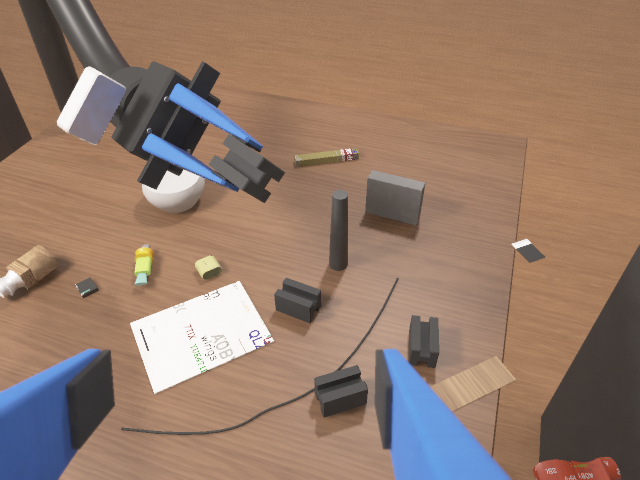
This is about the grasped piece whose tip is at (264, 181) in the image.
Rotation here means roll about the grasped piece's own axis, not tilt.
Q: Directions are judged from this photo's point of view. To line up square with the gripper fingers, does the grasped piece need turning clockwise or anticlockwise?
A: anticlockwise
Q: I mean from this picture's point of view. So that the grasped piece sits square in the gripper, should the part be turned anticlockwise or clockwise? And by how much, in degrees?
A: 3° anticlockwise
